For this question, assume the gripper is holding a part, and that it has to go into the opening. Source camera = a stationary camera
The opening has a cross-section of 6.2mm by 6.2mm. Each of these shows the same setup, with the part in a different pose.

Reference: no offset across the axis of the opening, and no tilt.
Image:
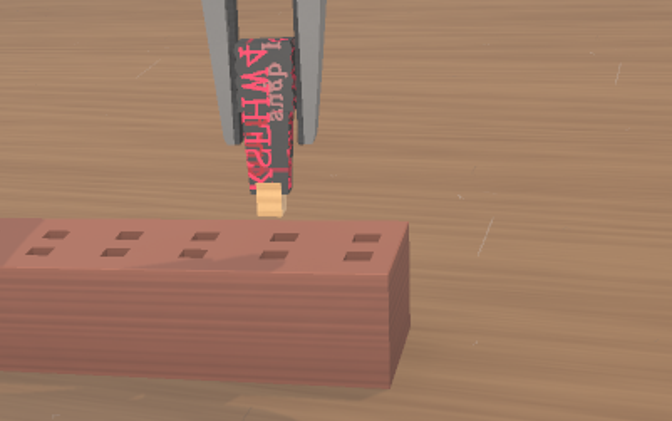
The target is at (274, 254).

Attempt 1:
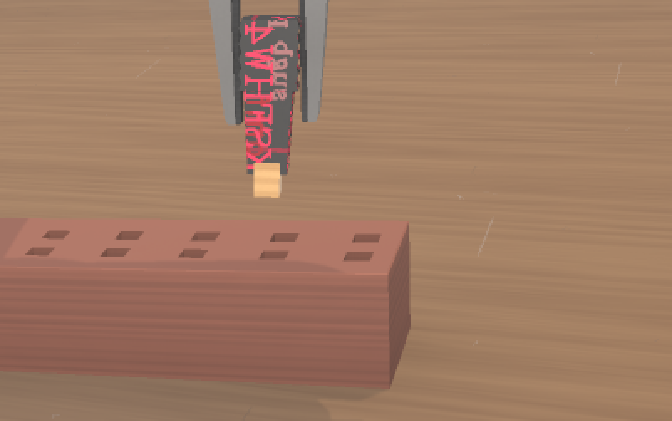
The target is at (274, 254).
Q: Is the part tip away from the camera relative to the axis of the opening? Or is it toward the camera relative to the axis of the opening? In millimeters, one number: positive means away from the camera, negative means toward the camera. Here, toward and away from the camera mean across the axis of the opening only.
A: -3.1

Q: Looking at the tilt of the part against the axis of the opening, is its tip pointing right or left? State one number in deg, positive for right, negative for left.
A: -3.3

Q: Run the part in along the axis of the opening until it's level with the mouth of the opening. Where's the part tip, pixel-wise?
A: (270, 259)

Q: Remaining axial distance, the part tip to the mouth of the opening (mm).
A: 16.3 mm

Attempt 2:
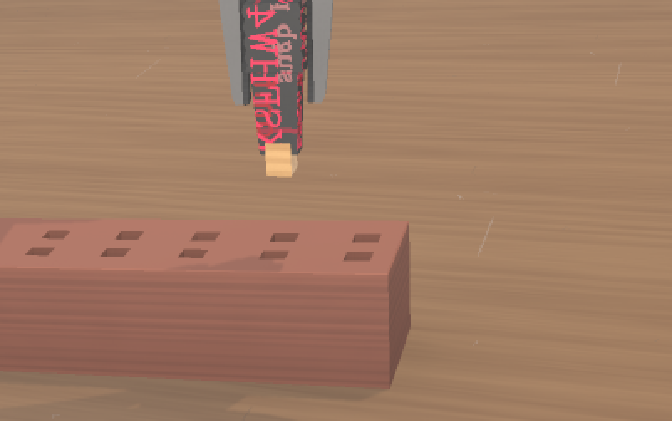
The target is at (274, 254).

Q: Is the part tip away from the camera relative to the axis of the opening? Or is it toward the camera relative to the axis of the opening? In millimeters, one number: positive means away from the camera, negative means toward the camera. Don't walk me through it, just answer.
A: +0.6

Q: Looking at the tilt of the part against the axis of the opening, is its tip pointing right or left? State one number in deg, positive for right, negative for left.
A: +0.5

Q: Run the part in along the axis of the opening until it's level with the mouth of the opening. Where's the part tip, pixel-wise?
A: (285, 253)

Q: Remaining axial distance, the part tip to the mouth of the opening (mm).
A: 20.3 mm

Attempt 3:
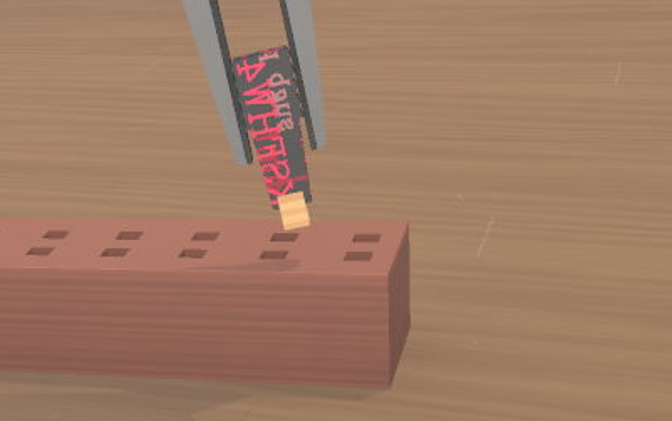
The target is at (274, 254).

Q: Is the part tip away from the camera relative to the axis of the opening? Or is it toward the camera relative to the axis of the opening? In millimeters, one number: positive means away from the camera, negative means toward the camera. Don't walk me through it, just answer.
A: -4.9

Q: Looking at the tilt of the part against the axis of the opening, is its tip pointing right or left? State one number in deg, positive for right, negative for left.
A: +9.6

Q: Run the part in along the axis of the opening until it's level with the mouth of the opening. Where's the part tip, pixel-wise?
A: (298, 260)

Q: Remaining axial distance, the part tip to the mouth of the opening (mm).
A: 8.9 mm

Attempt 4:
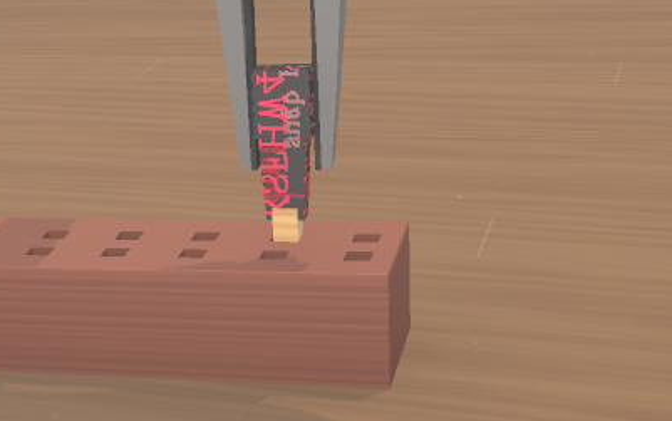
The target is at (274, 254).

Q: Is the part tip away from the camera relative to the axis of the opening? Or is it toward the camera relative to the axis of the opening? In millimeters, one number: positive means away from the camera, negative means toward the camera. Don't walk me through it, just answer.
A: -2.9

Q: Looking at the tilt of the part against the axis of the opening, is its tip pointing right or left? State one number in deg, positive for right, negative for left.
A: -0.2

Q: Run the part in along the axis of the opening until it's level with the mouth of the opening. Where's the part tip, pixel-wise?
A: (288, 258)

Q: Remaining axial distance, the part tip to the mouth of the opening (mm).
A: 5.2 mm

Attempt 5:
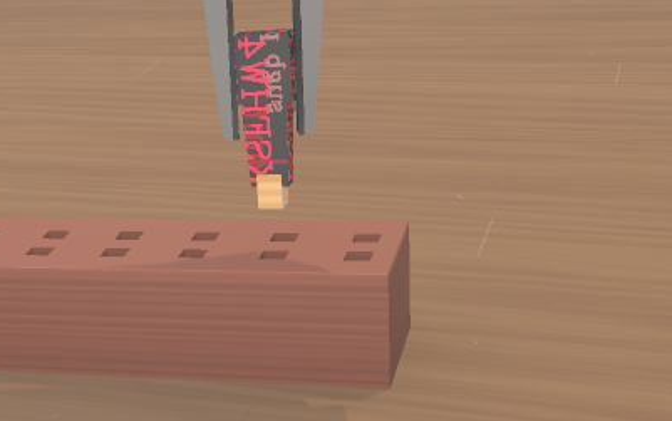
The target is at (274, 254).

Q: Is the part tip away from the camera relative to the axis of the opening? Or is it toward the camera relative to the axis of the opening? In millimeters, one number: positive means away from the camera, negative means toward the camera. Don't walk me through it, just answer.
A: +1.9

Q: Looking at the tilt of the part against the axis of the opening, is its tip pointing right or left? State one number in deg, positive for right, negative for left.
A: +0.8

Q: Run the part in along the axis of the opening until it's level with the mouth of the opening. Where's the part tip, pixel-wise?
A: (275, 252)

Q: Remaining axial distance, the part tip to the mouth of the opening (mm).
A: 11.6 mm
